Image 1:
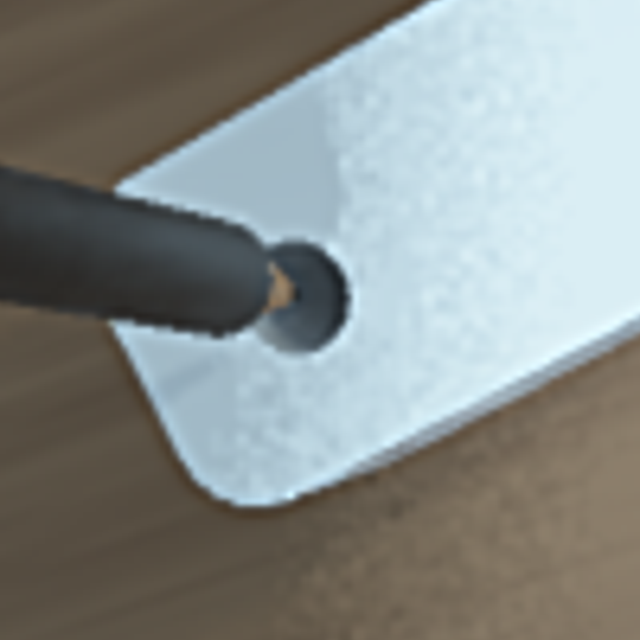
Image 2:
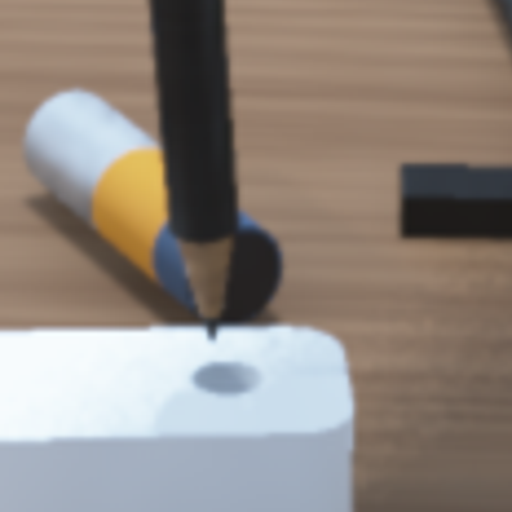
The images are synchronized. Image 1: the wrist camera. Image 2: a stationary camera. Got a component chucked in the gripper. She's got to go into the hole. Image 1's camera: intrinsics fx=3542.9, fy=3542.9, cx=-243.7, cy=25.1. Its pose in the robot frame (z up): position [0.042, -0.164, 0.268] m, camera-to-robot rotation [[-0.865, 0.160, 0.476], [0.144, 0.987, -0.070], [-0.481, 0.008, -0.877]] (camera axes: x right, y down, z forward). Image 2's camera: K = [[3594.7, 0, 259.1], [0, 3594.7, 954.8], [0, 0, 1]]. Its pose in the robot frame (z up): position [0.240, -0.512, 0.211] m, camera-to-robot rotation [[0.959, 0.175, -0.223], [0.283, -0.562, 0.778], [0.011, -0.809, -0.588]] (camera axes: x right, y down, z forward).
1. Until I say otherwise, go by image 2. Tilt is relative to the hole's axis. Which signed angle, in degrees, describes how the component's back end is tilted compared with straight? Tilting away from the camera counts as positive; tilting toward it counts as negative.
-7°
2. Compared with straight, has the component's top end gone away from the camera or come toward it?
Toward
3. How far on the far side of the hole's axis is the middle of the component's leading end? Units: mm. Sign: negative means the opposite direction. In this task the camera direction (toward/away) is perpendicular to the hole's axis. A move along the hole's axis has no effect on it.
0.1
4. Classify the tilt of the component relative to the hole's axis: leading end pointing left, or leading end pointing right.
Right
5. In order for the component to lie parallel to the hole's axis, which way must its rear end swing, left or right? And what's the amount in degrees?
Right, 4°
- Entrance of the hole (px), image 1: (295, 297)
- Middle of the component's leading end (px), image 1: (294, 294)
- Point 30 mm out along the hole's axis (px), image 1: (135, 332)
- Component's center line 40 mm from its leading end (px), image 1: (73, 249)
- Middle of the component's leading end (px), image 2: (212, 340)
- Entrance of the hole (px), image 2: (227, 377)
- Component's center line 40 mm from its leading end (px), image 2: (188, 21)
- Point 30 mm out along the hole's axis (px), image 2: (229, 129)
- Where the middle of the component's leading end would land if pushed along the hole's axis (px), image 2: (212, 377)
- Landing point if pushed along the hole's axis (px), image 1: (316, 289)
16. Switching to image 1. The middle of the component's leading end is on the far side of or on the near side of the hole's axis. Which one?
Near side
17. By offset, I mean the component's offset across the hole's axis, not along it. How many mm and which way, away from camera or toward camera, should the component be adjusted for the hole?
1.7 mm away from the camera.
